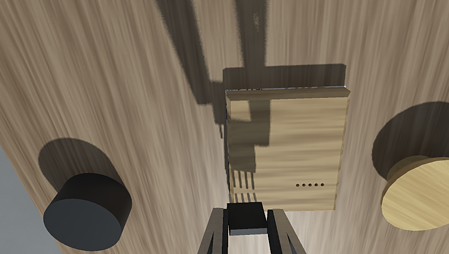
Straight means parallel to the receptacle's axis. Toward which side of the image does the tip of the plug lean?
Left
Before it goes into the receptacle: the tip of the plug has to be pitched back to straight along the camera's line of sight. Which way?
Away from the lens
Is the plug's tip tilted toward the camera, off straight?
Yes.
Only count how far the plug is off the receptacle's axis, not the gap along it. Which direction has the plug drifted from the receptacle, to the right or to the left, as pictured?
It has drifted to the left.
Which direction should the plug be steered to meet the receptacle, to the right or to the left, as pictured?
It should be steered to the right.
